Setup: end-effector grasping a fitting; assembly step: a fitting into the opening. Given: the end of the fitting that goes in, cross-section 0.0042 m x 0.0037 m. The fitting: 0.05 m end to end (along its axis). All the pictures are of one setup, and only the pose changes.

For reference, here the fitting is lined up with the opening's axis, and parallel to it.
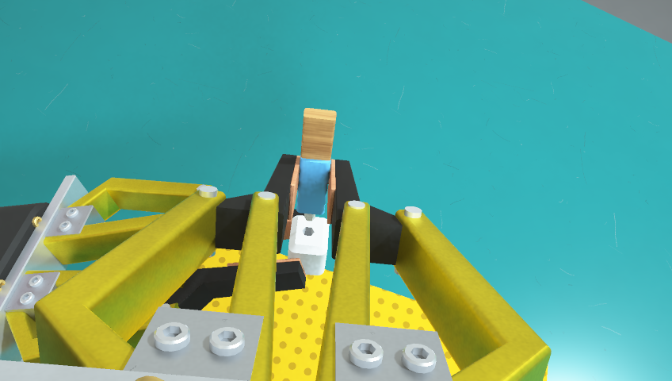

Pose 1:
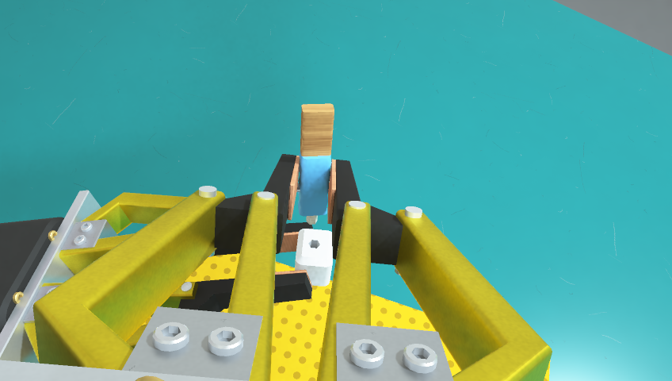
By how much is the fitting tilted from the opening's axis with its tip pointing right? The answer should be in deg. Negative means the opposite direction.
2
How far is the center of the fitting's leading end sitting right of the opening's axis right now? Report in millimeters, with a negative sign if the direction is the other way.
-1.9
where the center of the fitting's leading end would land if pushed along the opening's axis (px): (308, 251)

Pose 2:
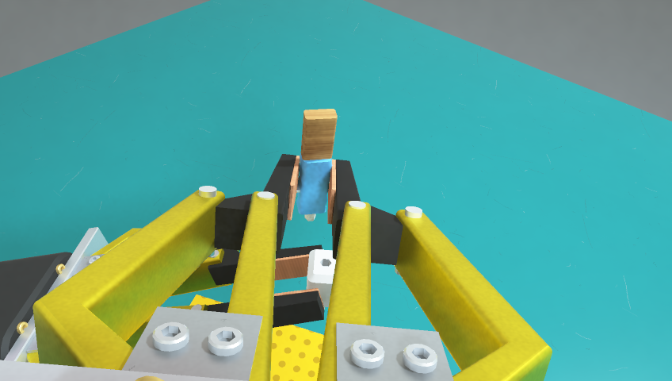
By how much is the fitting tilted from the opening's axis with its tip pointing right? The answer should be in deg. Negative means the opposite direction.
-2
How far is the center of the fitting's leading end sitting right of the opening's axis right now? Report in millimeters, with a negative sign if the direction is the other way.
-7.5
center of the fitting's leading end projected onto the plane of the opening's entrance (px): (307, 260)

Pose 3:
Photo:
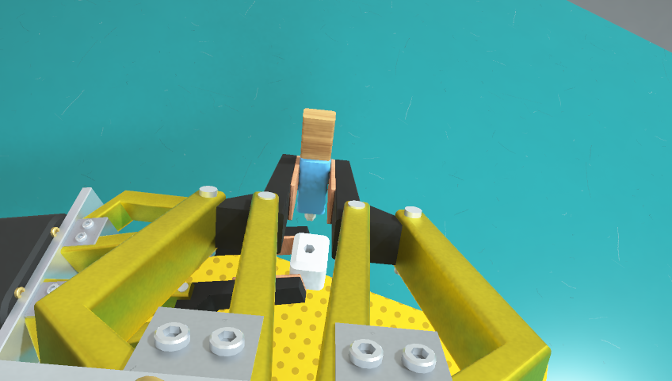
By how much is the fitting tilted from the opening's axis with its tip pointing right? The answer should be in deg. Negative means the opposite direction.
0
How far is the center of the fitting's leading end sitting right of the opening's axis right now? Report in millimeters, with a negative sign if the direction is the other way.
-1.0
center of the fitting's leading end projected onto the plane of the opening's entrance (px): (306, 252)

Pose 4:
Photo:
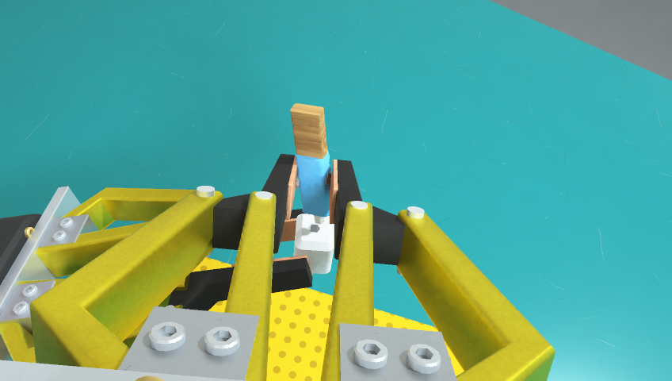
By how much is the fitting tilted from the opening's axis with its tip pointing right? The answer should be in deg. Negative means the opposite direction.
10
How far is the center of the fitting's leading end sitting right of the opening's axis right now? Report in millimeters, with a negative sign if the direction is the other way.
1.7
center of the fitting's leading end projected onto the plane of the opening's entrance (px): (318, 231)

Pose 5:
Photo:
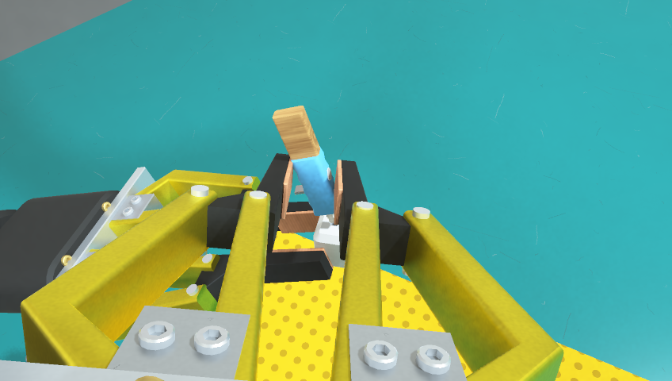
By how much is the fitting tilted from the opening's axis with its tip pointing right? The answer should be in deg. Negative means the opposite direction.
14
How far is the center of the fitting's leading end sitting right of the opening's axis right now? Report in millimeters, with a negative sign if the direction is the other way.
-0.5
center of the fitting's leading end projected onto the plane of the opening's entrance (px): (333, 225)
